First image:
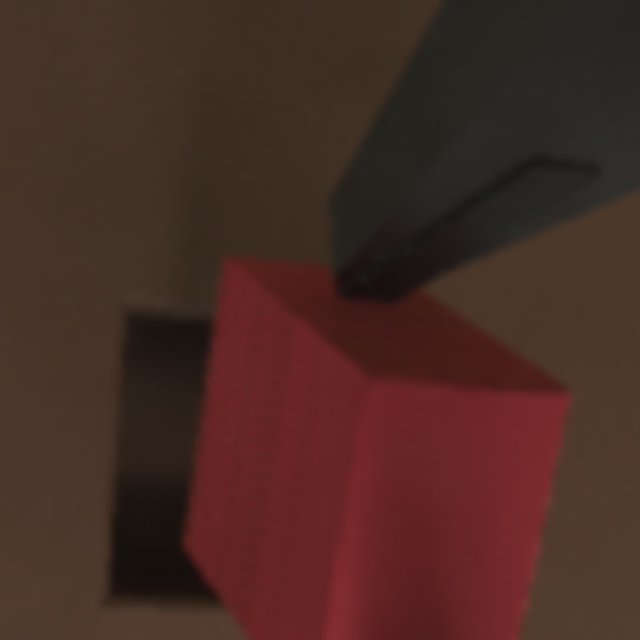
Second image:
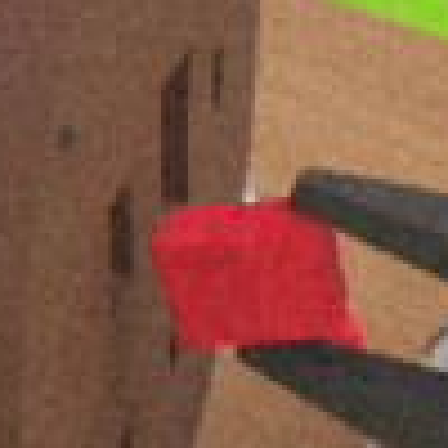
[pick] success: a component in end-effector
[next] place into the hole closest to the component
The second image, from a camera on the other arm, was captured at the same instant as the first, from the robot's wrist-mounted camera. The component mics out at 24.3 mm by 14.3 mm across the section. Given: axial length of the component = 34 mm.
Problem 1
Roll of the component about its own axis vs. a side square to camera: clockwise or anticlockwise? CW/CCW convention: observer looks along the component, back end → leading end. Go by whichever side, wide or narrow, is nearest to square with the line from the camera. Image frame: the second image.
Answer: anticlockwise
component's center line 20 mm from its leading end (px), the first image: (369, 491)
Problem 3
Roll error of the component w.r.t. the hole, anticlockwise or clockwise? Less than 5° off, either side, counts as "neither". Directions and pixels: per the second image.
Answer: neither
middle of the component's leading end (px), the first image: (286, 408)
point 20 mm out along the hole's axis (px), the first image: (283, 471)
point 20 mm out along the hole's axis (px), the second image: (217, 258)
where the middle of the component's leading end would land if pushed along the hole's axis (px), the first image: (241, 405)
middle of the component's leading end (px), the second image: (171, 280)
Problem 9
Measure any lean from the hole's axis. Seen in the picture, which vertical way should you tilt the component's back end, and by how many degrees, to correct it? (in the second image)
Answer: Down, 14°
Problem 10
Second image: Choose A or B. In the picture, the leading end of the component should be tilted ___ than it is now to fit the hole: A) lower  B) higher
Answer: B
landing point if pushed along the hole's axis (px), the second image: (118, 271)
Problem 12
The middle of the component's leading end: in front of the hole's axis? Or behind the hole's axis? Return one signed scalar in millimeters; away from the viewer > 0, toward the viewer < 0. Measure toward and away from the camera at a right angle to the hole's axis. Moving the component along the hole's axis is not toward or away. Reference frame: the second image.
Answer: +0.2
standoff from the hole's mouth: 11.3 mm
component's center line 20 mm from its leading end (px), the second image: (266, 271)
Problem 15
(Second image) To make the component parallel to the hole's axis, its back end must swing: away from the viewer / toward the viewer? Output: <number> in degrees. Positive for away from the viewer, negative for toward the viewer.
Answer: +8
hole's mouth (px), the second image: (122, 244)
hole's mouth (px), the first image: (203, 457)
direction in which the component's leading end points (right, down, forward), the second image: [-0.96, 0.09, 0.27]
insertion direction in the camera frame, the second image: [-0.98, -0.15, 0.14]
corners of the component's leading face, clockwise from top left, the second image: (164, 211), (194, 308), (179, 349), (146, 248)
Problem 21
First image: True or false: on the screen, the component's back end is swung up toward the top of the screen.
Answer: False
